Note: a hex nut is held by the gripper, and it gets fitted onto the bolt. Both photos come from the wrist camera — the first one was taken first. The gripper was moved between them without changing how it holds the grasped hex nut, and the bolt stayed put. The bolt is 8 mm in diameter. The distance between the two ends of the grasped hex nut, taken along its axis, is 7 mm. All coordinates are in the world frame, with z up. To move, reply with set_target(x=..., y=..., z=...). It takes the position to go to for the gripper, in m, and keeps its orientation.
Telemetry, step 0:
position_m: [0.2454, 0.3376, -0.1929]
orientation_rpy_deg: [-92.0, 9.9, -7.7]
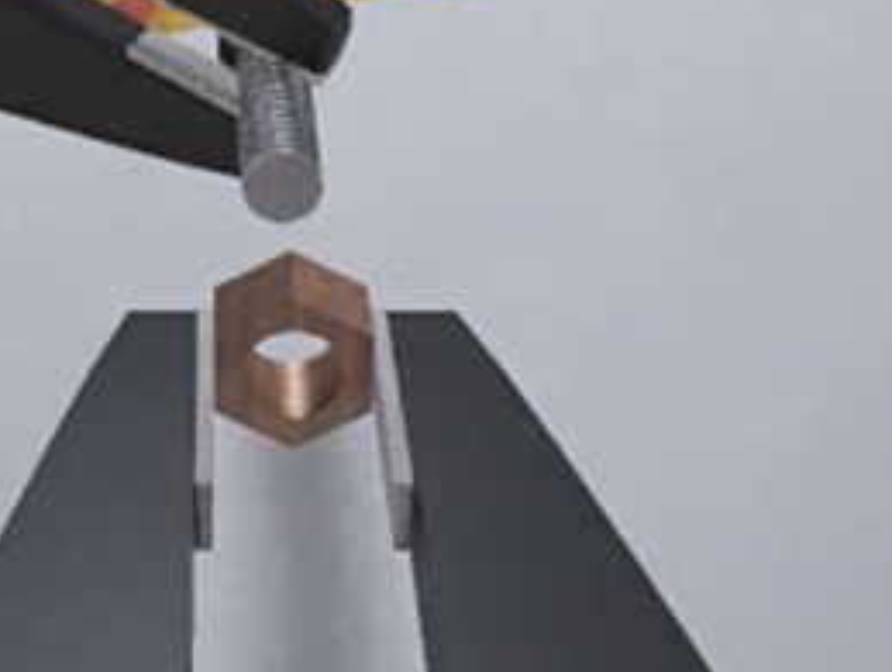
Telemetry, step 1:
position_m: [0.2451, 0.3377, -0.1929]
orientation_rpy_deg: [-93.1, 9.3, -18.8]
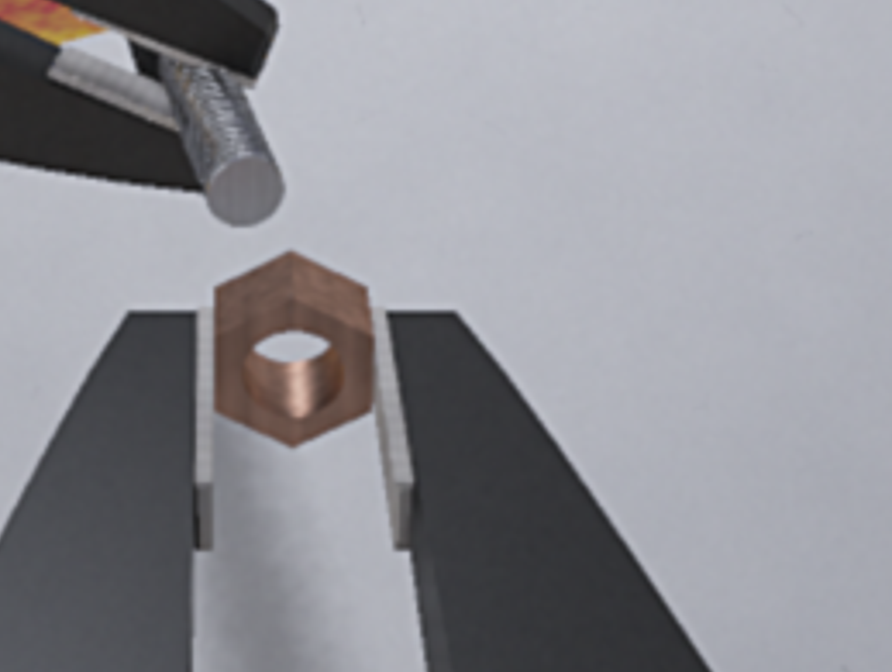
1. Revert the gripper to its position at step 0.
set_target(x=0.2454, y=0.3376, z=-0.1929)
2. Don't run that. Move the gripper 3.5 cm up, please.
set_target(x=0.2451, y=0.3377, z=-0.1579)
